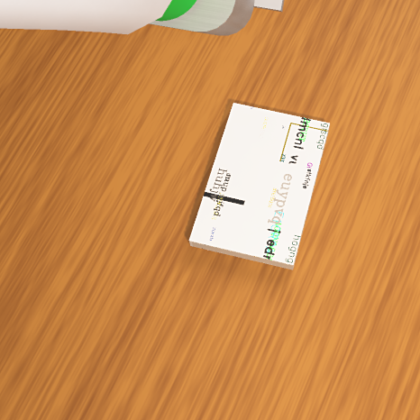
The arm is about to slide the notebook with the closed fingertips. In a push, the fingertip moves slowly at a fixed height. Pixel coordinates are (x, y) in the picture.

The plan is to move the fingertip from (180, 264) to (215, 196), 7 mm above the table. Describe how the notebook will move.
It slides, and turns clockwise by about 15° (seen from above).
